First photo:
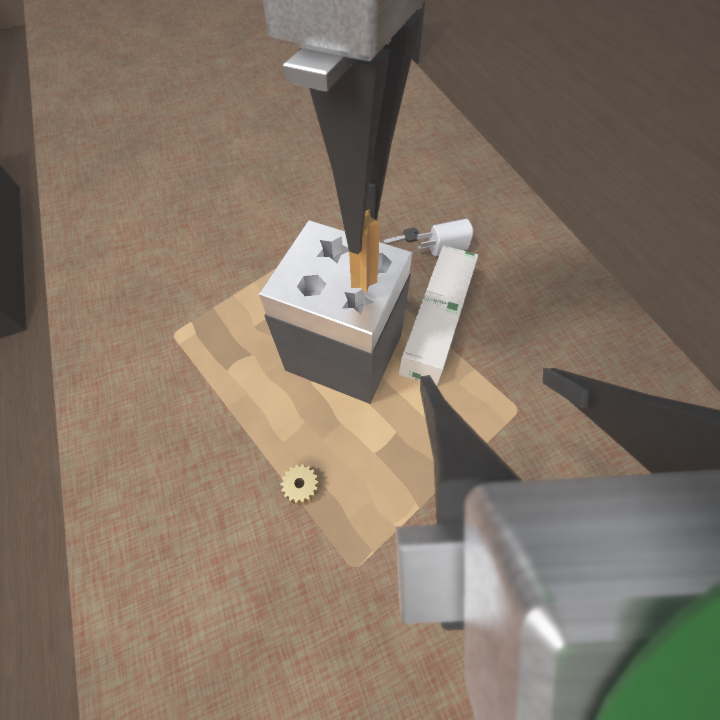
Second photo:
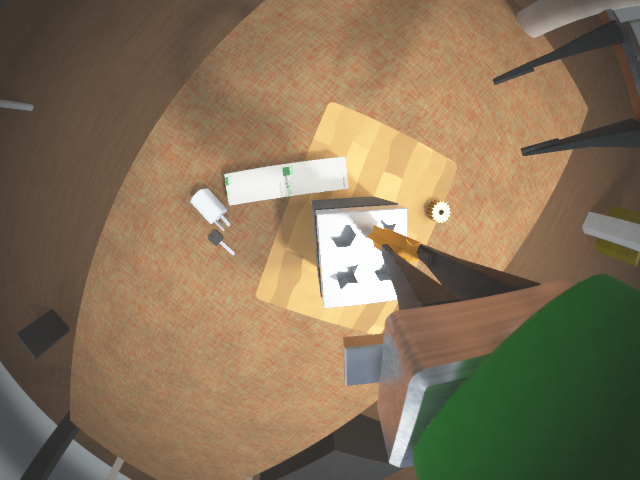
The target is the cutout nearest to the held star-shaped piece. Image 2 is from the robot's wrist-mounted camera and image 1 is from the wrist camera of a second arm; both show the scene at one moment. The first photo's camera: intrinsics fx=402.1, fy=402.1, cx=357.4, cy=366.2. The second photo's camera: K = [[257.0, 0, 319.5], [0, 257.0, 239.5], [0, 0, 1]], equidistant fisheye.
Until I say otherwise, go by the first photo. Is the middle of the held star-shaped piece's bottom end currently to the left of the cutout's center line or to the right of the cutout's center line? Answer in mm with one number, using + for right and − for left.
+5

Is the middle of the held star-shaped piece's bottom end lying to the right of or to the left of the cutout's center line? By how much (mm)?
right, 5 mm

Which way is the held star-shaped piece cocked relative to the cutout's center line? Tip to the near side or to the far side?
far side

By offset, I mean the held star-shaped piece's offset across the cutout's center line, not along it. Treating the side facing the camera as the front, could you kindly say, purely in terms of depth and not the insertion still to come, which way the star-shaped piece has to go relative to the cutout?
Toward the front
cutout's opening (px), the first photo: (357, 300)
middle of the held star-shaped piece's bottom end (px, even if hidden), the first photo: (363, 282)
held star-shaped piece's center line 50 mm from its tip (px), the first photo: (362, 236)
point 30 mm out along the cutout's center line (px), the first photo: (356, 274)
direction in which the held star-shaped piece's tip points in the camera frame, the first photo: [0.02, 0.38, 0.92]
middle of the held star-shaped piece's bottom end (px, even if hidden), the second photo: (376, 235)
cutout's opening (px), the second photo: (385, 232)
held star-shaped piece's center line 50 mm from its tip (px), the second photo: (401, 248)
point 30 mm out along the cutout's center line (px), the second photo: (396, 240)
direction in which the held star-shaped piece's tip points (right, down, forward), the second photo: [-0.14, -0.20, 0.97]
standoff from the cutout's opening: 9 mm
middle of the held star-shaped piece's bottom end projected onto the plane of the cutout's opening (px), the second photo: (374, 233)
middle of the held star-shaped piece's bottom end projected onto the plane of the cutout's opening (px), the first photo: (363, 290)
